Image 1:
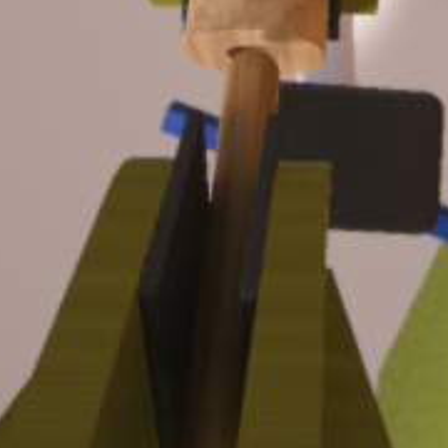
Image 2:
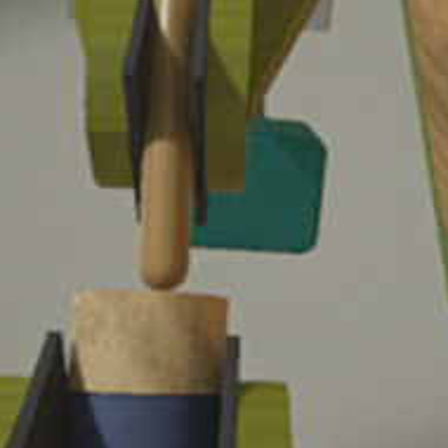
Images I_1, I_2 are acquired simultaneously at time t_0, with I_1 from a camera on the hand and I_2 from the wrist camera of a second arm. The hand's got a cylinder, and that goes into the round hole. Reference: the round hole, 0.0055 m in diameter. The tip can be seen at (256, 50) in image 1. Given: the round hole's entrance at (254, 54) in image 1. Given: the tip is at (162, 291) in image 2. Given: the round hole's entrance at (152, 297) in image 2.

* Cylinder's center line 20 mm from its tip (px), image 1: (230, 279)
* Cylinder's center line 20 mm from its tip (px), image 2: (171, 95)
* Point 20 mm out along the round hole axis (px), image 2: (165, 91)
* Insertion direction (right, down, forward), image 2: [-0.02, 0.97, -0.22]
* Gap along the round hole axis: 0.8 mm
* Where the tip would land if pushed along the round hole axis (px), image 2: (161, 300)
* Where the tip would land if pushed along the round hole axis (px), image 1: (256, 42)
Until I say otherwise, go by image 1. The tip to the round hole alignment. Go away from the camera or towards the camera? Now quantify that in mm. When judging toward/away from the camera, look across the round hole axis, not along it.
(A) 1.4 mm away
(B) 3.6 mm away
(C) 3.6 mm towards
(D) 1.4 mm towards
B
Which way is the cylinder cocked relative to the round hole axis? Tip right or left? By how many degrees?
1° right
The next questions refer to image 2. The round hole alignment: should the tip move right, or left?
Left
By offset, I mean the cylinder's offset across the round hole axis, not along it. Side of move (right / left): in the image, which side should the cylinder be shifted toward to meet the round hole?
Left
